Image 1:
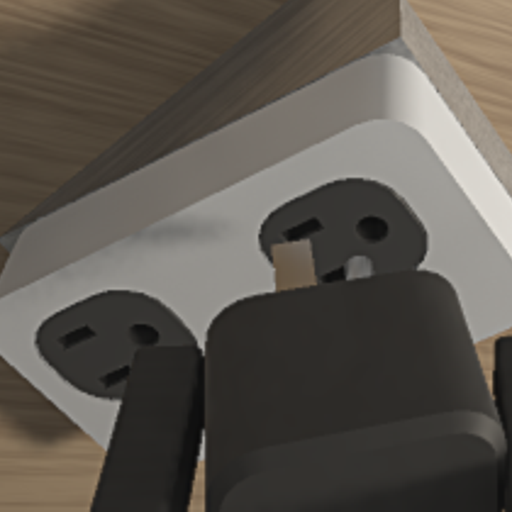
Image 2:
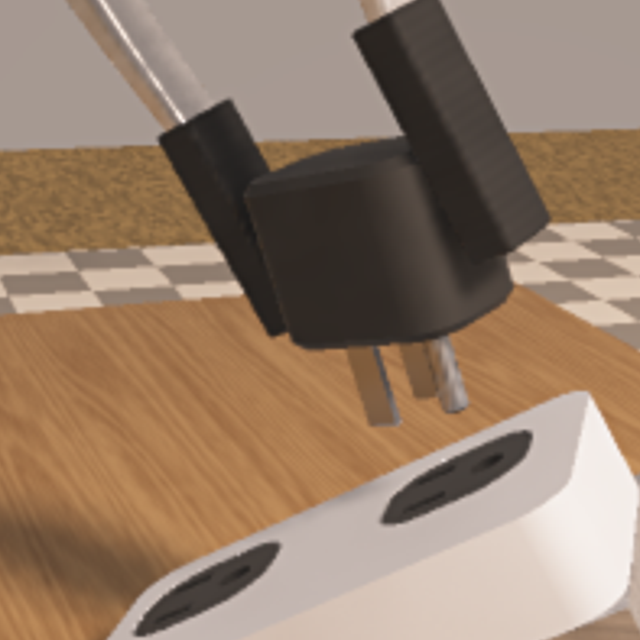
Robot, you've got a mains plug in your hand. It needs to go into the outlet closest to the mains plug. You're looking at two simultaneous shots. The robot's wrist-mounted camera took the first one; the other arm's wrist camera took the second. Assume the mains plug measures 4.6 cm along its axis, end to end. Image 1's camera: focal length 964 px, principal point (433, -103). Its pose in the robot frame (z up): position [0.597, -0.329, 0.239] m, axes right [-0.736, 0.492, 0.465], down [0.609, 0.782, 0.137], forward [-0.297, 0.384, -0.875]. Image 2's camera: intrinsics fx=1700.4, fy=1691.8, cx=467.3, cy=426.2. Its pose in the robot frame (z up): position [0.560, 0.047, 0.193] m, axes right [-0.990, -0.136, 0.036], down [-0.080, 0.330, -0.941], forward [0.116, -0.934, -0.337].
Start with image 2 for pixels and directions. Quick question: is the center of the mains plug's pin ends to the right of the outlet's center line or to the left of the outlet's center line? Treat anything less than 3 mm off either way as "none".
none

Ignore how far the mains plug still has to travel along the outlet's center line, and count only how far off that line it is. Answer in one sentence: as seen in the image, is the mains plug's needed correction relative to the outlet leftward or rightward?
Its needed correction is leftward.

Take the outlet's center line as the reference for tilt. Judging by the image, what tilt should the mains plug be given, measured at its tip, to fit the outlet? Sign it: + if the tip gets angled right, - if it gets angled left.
11°

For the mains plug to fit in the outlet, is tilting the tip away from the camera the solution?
No

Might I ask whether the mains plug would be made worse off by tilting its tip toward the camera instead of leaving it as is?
No

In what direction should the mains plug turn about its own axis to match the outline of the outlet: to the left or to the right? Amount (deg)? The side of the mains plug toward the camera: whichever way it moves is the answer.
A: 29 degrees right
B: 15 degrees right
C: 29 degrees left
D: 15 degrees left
A

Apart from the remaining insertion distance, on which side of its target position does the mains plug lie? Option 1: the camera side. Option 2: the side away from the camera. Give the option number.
2

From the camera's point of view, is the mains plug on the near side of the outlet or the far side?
The far side.
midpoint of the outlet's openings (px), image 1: (343, 242)
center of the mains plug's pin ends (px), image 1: (323, 270)
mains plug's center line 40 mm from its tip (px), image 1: (357, 477)
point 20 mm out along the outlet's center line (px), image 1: (337, 334)
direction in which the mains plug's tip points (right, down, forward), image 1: [-0.22, -0.32, 0.92]
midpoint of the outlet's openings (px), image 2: (455, 477)
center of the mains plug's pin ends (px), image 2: (430, 410)
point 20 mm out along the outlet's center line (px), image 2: (400, 376)
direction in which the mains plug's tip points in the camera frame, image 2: [0.27, 0.92, 0.29]
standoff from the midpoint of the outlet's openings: 11.2 mm
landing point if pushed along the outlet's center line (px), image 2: (460, 465)
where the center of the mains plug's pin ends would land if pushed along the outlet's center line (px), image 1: (327, 222)

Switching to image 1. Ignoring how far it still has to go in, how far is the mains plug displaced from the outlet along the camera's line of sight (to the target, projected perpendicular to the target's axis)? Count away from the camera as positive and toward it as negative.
-4.6 mm
